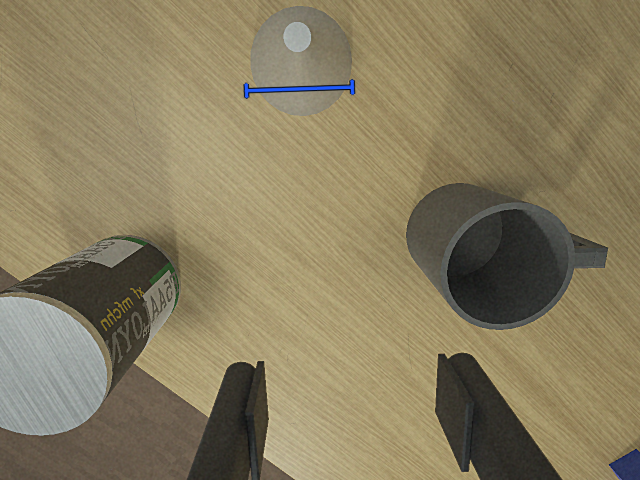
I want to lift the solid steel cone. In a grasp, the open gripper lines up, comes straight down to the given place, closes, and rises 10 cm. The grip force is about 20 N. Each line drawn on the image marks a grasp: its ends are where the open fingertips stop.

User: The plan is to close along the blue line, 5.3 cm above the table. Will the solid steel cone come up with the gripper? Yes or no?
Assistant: No
